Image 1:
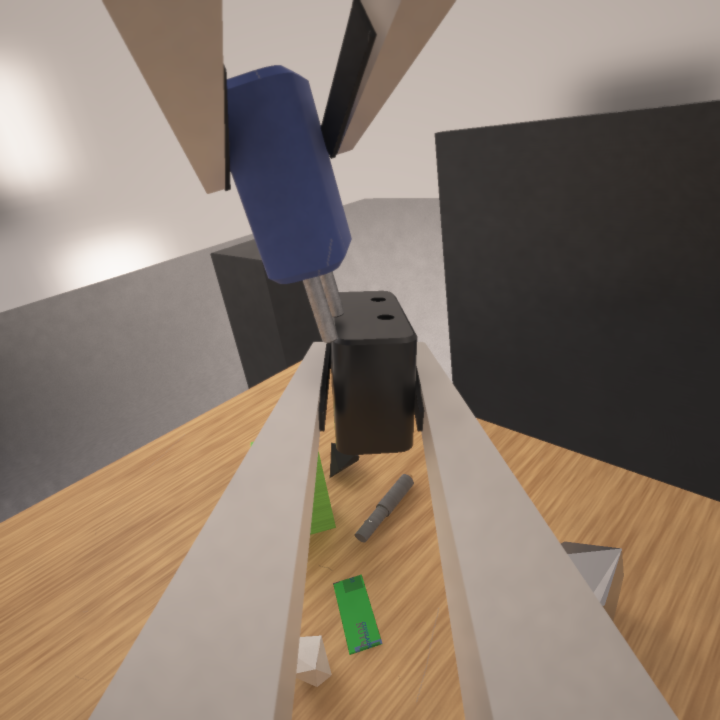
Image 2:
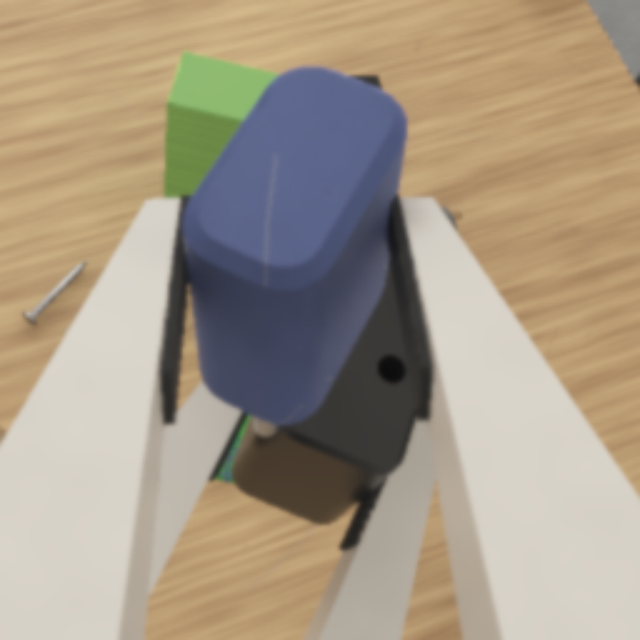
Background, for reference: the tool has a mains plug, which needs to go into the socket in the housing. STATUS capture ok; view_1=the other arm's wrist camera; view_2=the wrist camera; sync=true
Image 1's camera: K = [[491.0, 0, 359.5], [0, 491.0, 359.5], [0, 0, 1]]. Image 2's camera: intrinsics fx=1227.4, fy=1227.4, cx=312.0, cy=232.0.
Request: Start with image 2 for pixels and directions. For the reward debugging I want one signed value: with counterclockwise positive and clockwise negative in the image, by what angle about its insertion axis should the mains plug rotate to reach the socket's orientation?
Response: 8.8°

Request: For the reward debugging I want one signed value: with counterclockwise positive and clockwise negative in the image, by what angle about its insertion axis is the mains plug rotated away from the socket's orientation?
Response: -8.8°

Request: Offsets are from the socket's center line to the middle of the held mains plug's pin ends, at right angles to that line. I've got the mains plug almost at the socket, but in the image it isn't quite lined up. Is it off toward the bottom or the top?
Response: bottom

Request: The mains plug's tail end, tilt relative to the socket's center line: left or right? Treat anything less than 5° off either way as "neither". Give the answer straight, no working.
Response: left

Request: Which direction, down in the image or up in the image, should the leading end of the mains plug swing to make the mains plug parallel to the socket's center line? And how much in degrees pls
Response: 4.7° up

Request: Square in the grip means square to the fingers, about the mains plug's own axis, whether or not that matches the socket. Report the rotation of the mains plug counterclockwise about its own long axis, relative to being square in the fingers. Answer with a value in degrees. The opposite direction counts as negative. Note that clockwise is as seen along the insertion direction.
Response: -28.4

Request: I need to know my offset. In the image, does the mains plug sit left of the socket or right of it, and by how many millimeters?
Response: Left of it, 21 mm

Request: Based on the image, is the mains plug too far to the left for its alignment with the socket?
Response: Yes
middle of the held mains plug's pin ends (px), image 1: x=334, y=326
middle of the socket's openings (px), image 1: x=381, y=307
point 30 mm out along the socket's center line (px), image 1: x=382, y=211
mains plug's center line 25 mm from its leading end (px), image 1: x=308, y=241
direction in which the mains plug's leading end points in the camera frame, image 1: [0.26, 0.88, 0.40]
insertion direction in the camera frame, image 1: [0.01, 0.92, 0.40]
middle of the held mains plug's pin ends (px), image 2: x=292, y=378
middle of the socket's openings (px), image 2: x=406, y=323
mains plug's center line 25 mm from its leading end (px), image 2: x=294, y=308
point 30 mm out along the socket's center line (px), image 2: x=468, y=251
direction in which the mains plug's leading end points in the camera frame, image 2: [-0.03, 0.53, 0.85]
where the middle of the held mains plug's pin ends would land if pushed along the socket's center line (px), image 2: x=291, y=380
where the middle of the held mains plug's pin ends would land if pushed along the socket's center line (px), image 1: x=334, y=330
